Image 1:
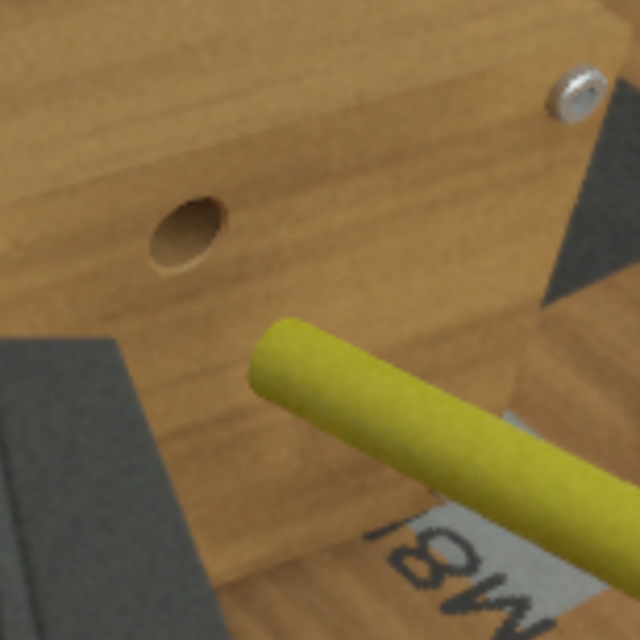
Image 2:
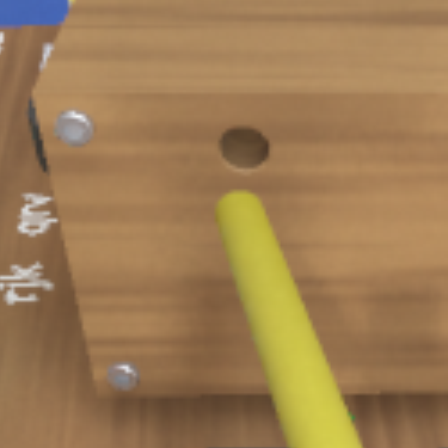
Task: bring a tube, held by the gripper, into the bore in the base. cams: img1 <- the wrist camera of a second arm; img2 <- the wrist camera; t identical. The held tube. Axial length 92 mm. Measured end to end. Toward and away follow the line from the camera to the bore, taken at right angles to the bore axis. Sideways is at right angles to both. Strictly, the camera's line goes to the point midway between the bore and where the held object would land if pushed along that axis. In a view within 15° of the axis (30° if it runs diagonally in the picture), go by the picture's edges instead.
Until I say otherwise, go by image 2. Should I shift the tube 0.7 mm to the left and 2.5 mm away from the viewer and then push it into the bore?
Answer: No. That move goes the wrong way. Tilt the tube's tail end 11° to the left and 13° away from the viewer, pivoting on its tip. Shift the tube 0.7 mm to the left and 2.5 mm toward the viewer. Then guide it straight in.
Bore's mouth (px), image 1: [188, 236]
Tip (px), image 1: [276, 357]
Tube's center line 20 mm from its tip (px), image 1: [484, 464]
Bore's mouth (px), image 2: [244, 150]
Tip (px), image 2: [239, 213]
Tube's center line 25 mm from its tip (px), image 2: [266, 287]
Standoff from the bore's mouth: 13.6 mm
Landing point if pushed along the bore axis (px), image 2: [246, 164]
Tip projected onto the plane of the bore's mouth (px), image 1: [185, 258]
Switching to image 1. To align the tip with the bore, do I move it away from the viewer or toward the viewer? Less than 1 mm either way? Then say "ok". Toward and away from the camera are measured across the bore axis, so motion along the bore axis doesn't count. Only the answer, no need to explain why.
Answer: Toward
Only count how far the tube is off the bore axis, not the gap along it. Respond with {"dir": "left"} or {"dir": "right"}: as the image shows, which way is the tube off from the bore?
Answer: {"dir": "left"}
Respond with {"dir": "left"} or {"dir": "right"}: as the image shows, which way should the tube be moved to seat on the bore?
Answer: {"dir": "right"}
